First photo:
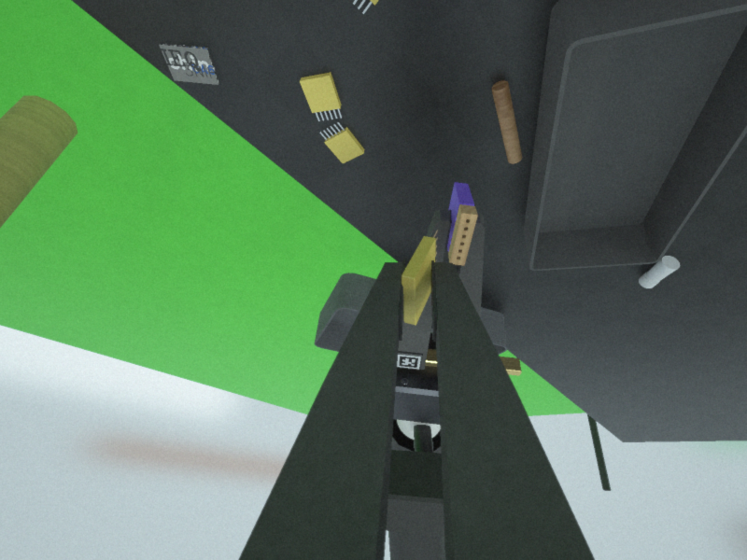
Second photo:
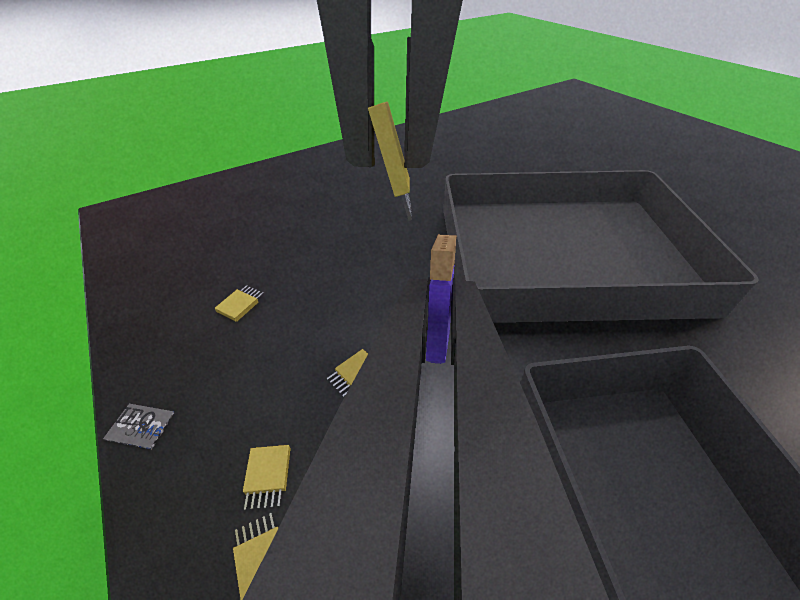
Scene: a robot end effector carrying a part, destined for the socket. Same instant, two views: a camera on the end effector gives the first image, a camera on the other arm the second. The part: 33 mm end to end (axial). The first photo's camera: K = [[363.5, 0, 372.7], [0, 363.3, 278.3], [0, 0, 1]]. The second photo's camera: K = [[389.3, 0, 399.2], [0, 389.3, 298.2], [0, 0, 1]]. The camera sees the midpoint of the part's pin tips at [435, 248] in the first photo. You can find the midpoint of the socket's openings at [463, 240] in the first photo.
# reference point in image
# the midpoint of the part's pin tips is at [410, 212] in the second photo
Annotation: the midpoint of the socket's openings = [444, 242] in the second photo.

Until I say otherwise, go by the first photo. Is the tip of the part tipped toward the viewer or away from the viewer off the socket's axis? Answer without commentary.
Toward

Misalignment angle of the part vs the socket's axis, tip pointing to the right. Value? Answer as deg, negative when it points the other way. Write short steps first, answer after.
Tip at [435, 248]
30 mm back along its center line: [411, 297]
If it were straight, that would be at [438, 291]
The difference has a component of 28.4 px to the left
At about 2.97 px/mm, that's 28.4 / 2.97 = 9.6 mm
Its back end leans asin(9.6 / 30) = 19° that way, so its tip points to the right
So: 19

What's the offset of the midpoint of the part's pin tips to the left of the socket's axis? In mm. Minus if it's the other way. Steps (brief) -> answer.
Tip at [435, 248], socket at [463, 240]
Gap along the axis ≈ 9.3 mm
Pushed straight in, it lands at [435, 238]
Its miss has a component of 27.5 px to the left
Scale that way ≈ 2.43 px/mm
Offset = 27.5 / 2.43 = 11.3 mm
So: 11.3

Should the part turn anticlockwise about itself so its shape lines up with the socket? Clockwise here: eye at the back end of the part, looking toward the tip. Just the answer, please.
No

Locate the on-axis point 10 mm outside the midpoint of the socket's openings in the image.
[465, 252]

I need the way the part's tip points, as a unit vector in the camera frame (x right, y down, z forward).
[0.40, -0.62, 0.68]

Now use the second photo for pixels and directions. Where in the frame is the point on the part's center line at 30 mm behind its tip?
[381, 113]

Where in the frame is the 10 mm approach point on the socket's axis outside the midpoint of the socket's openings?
[446, 211]

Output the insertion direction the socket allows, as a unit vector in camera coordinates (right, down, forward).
[-0.02, 0.93, 0.35]

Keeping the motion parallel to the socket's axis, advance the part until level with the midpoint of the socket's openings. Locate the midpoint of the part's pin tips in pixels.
[409, 240]

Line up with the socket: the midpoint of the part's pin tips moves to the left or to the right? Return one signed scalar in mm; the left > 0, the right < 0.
-11.7
